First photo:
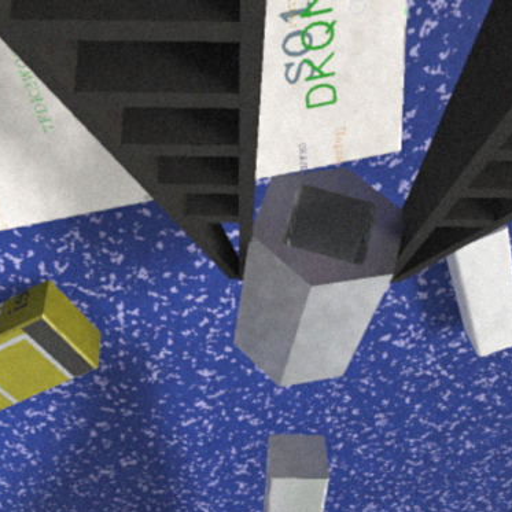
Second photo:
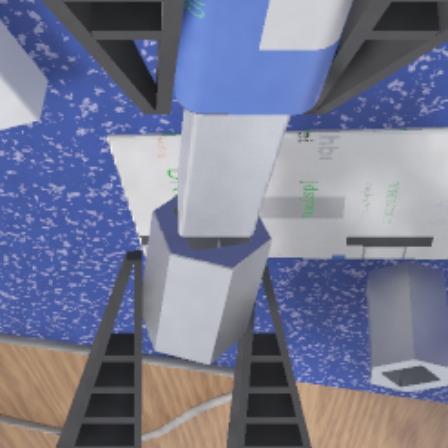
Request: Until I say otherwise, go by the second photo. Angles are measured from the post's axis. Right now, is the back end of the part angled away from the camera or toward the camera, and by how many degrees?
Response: Toward the camera, 20 degrees
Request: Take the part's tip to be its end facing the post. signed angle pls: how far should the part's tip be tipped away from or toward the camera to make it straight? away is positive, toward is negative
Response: -20°
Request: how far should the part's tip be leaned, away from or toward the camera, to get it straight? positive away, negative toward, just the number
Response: -20°
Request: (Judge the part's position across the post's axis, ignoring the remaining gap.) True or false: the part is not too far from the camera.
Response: False
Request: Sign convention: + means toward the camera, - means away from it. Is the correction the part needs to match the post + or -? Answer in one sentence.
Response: The correction is +.
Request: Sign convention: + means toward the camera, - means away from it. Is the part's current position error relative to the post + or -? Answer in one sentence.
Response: The error is -.
